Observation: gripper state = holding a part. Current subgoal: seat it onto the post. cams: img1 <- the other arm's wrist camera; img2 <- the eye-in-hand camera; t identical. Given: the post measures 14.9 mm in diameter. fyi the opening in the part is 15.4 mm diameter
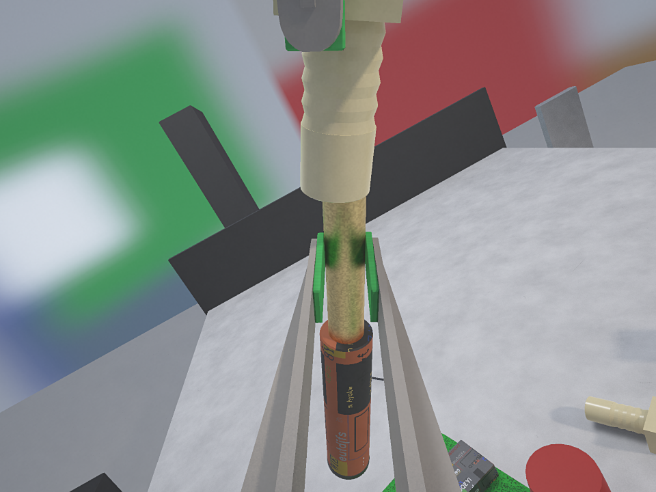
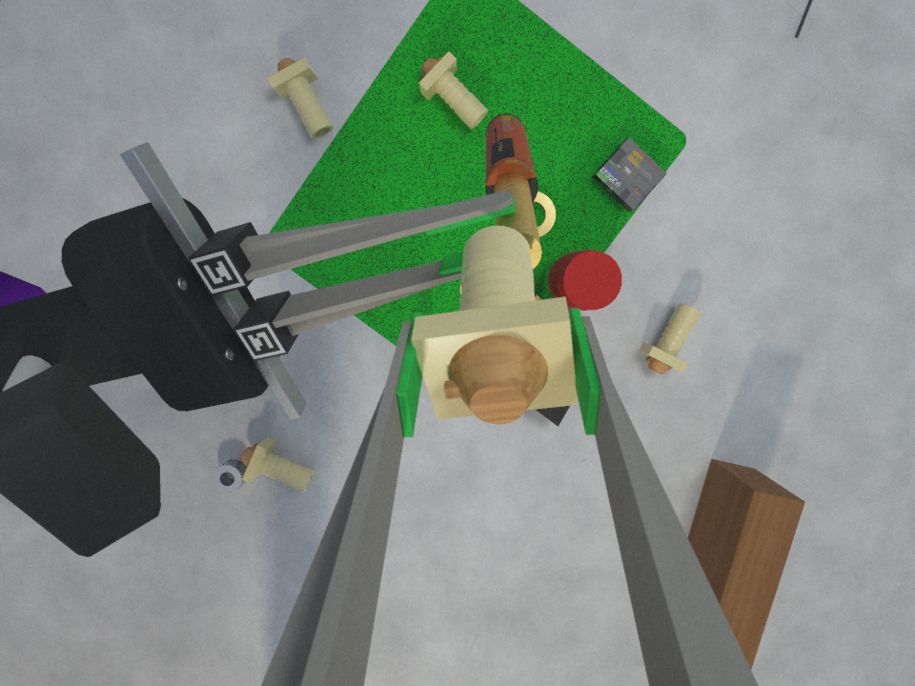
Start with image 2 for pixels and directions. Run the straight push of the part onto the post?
Not yet. Tilt the part's rear end 4.8 degrees nearer to the camera, pivoting on its leading end. Move the part 7 mm to the right and 2 mm further from the camera. Then slide it straight on.
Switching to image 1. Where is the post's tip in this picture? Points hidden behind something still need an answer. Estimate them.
(343, 189)
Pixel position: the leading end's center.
(334, 188)
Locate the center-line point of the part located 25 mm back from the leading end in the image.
(339, 106)
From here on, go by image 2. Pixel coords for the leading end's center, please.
(497, 255)
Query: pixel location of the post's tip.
(518, 253)
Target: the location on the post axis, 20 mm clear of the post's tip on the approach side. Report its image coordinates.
(522, 282)
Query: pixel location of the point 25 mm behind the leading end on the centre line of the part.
(497, 299)
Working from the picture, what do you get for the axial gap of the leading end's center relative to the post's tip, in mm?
3
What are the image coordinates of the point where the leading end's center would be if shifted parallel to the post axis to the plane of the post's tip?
(496, 251)
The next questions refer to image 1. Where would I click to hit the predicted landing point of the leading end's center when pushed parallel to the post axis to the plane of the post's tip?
(335, 197)
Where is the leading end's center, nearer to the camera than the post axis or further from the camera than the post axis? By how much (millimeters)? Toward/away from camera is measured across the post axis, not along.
7 mm nearer
